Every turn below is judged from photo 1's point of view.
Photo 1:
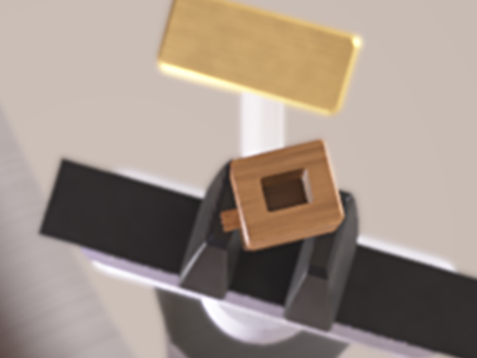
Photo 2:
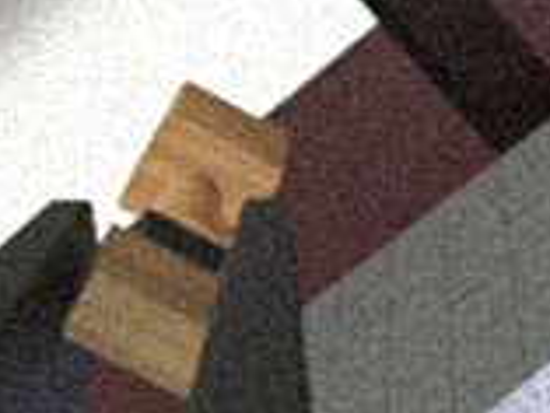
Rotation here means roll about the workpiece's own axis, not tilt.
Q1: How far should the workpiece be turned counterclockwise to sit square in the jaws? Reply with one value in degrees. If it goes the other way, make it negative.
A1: -30
